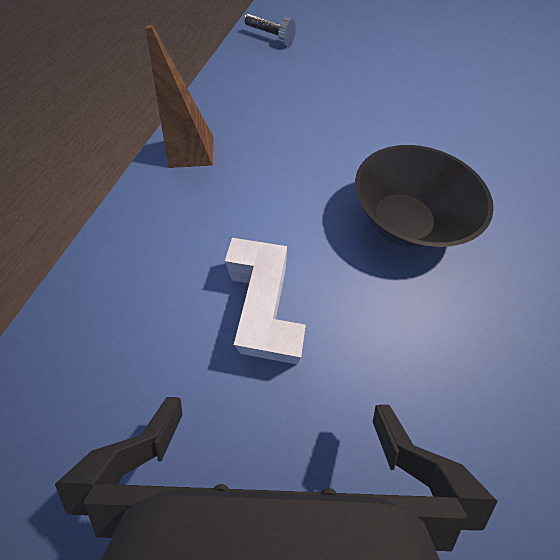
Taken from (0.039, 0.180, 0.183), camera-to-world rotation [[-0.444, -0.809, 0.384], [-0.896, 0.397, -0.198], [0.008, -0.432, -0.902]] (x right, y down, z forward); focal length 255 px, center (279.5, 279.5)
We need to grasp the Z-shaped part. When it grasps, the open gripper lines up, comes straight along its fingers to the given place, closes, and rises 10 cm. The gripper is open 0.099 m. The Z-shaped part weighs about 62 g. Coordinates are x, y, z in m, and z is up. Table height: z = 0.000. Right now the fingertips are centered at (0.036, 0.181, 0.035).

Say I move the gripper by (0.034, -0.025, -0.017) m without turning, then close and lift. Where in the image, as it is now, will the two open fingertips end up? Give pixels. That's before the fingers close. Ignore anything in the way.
(212, 334) and (365, 339)

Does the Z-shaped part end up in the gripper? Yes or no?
Yes
